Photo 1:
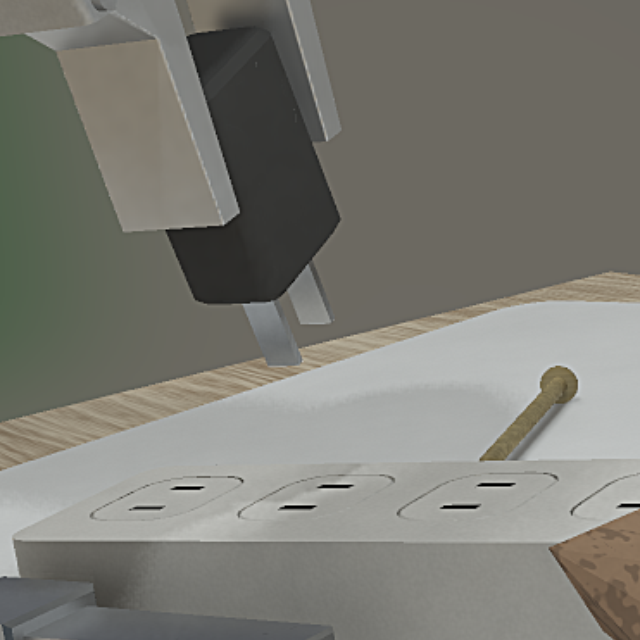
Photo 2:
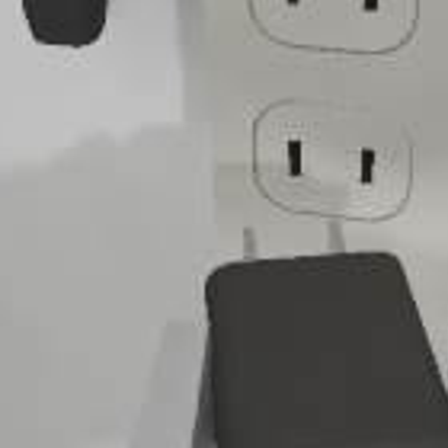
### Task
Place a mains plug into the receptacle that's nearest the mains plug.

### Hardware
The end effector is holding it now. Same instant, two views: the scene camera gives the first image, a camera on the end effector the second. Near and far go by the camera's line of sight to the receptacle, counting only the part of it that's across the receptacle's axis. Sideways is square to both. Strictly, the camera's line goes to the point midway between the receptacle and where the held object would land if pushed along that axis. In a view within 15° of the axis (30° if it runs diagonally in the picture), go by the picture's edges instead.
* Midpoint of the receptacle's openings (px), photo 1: (316, 496)
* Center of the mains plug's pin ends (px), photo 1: (302, 343)
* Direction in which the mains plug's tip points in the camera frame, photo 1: [0.31, 0.81, 0.50]
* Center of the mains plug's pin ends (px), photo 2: (290, 240)
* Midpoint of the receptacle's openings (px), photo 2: (330, 162)
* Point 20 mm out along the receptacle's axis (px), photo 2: (303, 226)
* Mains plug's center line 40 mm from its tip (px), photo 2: (329, 429)
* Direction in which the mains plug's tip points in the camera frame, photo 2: [-0.14, -0.44, 0.89]
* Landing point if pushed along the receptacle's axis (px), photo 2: (330, 150)
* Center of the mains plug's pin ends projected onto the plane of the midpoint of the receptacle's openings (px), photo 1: (328, 496)
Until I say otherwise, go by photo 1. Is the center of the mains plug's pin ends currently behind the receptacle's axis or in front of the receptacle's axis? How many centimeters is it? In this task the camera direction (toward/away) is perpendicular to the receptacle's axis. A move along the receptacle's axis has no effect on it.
In front, 0.12 cm
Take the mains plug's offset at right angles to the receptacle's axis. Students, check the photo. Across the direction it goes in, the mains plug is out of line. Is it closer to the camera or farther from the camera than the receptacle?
Closer
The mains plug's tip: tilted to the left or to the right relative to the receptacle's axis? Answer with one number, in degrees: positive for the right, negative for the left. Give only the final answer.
11
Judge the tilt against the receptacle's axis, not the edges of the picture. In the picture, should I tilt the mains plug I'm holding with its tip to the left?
Yes
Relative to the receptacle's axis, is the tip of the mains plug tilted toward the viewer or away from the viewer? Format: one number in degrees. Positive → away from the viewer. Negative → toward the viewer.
18
